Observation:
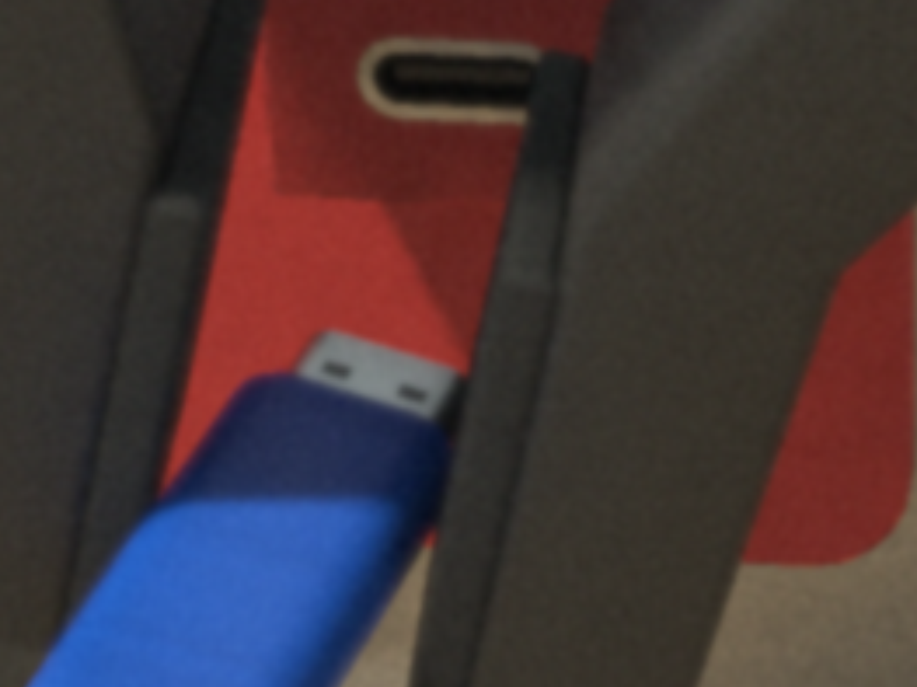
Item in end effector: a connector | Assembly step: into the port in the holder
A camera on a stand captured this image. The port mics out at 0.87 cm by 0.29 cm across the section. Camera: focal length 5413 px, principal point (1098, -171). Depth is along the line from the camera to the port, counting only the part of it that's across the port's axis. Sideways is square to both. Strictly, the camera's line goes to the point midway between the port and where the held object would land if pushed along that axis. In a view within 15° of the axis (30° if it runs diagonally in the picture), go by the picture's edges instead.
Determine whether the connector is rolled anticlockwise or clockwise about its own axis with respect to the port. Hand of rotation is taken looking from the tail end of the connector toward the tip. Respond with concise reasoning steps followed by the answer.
Across its tip, its midline runs from (307, 344) to (475, 397)
Matched to the port, that would run from (306, 361) to (477, 379)
So it's rolled about 13° clockwise
Final answer: clockwise
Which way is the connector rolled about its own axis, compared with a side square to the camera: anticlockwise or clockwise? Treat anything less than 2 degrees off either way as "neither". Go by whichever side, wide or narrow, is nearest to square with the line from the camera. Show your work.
Across its tip, its midline runs from (307, 344) to (475, 397)
Square to the camera, that would run from (316, 323) to (466, 418)
So it's rolled about 18° anticlockwise
Final answer: anticlockwise
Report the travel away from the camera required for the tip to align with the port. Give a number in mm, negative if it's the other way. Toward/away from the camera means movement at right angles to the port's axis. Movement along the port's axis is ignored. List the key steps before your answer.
Tip at (391, 370), port at (460, 80)
Gap along the axis ≈ 18.3 mm
Pushed straight in, it lands at (464, 194)
Its miss has a component of 103.6 px further from the camera
Scale that way ≈ 18.1 px/mm
Offset = 103.6 / 18.1 = 5.7 mm
Final answer: -5.7
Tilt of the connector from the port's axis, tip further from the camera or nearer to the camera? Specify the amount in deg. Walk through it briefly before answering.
Tip at (391, 370)
20 mm back along its center line: (249, 591)
If it were straight, that would be at (299, 592)
The difference has a component of 19.4 px further from the camera
At about 19.94 px/mm, that's 19.4 / 19.94 = 1.0 mm
Its tail end leans asin(1.0 / 20) = 3° that way, so its tip points nearer to the camera
Final answer: 3 degrees nearer
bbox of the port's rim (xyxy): [373, 51, 547, 109]
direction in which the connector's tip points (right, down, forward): [0.19, -0.38, 0.91]
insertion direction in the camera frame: [0.08, -0.38, 0.92]
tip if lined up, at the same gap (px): (386, 250)
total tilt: 6 degrees
